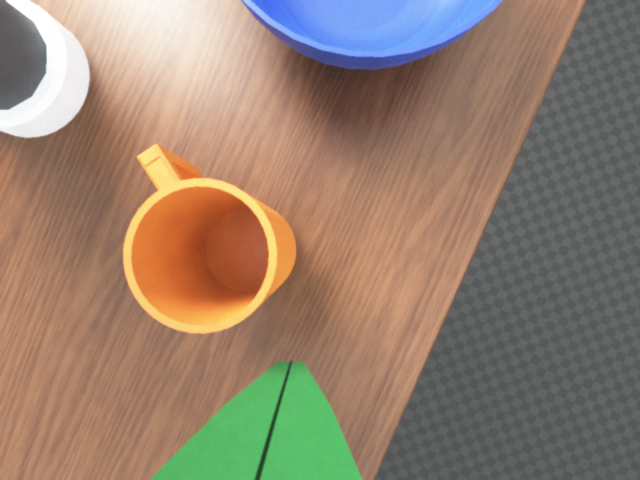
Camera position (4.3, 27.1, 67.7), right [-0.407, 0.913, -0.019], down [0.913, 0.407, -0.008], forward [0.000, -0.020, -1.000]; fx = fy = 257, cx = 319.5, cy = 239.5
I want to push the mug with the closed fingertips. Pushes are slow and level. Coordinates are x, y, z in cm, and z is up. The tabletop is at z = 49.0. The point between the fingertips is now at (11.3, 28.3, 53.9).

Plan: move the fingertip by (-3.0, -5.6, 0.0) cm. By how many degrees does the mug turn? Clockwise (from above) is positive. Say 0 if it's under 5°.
23
